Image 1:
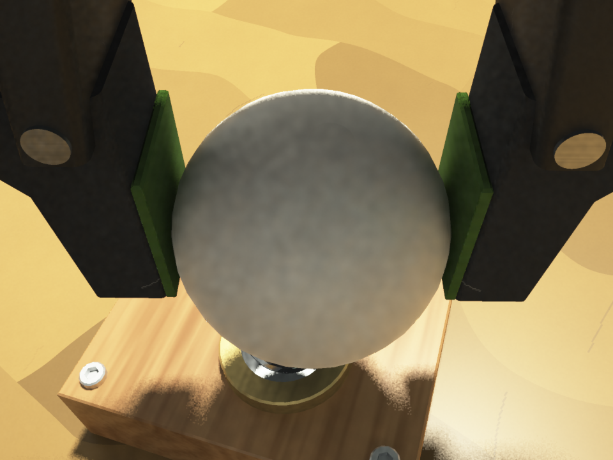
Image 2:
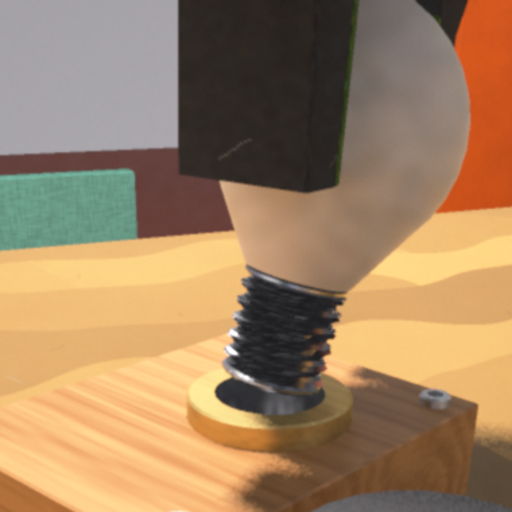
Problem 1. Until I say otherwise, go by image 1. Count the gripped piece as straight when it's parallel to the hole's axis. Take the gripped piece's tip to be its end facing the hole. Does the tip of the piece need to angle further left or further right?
Further right
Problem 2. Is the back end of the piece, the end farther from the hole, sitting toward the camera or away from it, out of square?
Toward the camera
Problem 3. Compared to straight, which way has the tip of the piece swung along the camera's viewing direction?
Away from the camera
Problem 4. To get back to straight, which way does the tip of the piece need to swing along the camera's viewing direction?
Toward the camera
